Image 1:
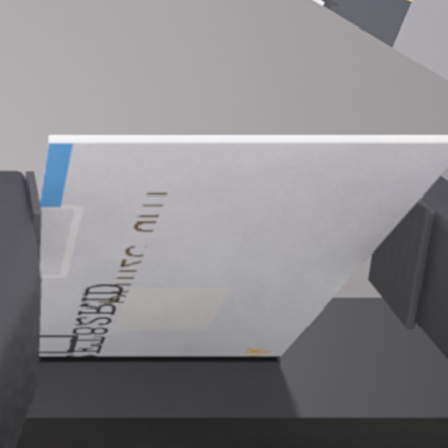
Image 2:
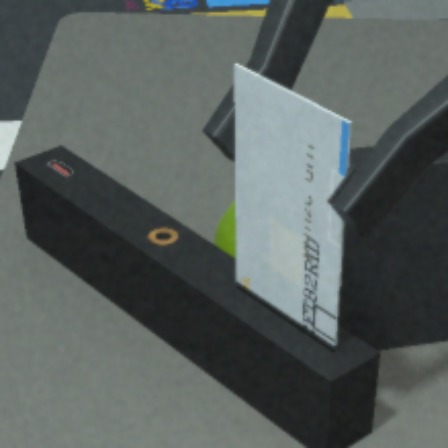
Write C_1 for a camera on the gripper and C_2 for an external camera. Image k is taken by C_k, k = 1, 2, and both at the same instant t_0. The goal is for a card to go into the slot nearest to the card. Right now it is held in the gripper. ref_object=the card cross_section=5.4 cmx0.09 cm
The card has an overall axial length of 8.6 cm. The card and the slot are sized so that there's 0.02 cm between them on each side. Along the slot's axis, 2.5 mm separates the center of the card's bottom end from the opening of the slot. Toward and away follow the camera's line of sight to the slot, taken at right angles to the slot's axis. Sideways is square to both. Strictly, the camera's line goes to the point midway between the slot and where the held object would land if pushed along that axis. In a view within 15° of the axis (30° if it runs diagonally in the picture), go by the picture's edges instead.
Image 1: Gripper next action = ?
It's lined up and straight, so slide it straight in.
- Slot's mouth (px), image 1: (146, 358)
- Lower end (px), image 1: (148, 354)
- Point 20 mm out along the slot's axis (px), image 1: (164, 324)
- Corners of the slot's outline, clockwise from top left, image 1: (20, 355), (272, 355), (273, 361), (20, 361)
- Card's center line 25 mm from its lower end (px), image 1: (170, 310)
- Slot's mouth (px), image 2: (284, 317)
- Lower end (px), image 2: (284, 312)
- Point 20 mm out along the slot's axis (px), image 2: (285, 272)
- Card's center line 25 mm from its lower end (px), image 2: (286, 254)
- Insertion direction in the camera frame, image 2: [-0.02, 0.72, 0.69]
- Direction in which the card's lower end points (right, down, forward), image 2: [-0.02, 0.72, 0.69]
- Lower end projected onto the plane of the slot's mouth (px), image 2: (284, 317)
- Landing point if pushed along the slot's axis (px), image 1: (146, 358)
